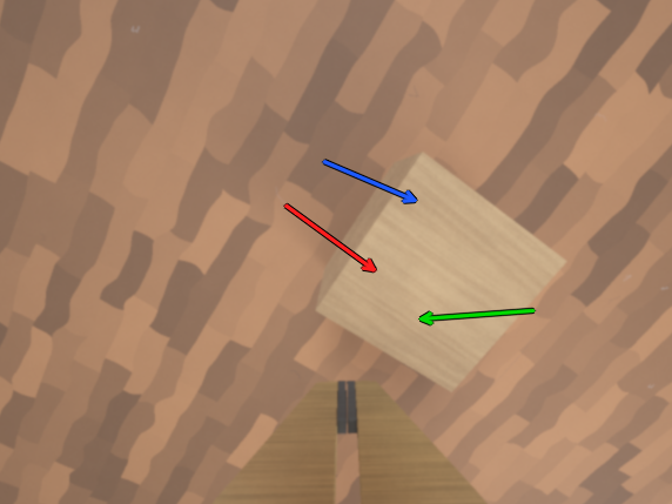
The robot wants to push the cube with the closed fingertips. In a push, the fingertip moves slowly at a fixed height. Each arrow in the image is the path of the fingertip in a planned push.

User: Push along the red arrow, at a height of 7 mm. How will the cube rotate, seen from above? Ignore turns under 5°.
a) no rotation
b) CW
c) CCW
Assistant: c
